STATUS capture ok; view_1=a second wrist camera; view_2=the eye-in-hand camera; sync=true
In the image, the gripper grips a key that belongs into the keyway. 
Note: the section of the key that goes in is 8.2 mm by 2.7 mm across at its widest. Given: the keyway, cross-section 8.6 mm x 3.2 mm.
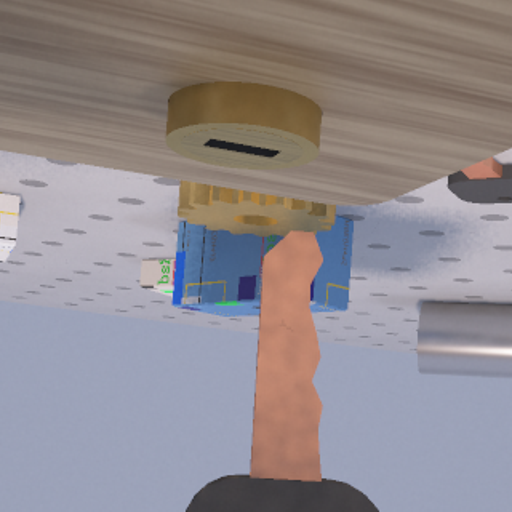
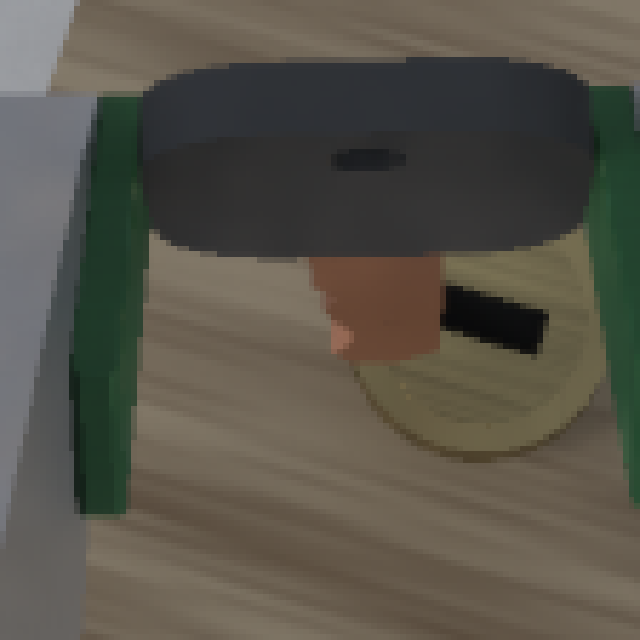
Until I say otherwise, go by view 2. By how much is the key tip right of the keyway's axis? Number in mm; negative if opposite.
-7

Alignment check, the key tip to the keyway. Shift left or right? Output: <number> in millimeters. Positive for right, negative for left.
7

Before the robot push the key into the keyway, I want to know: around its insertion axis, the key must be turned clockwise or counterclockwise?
Clockwise

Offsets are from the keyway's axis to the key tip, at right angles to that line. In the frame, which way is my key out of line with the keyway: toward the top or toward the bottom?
bottom

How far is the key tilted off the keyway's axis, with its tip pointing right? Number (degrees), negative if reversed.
1

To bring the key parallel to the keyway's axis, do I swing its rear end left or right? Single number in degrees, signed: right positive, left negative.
1

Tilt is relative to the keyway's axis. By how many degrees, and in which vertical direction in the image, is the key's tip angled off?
4° down

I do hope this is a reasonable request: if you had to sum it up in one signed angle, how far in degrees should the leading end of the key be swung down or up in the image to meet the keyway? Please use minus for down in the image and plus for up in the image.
+4°
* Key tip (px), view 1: (301, 233)
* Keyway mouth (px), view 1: (242, 148)
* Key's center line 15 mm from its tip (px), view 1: (293, 367)
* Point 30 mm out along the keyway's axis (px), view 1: (222, 407)
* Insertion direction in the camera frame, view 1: [0.07, -0.99, 0.07]
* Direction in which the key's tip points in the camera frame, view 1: [0.06, -1.00, 0.00]
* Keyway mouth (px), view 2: (481, 316)
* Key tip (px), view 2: (373, 342)
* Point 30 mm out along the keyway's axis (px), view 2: (503, 223)
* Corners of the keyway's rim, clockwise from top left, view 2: (424, 276), (549, 312), (537, 357), (412, 321)
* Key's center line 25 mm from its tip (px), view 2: (369, 235)
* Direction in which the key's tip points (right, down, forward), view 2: [0.03, 0.40, 0.92]
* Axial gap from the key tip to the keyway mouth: 10 mm
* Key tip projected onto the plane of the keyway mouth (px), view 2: (372, 368)
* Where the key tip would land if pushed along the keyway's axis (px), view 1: (307, 145)
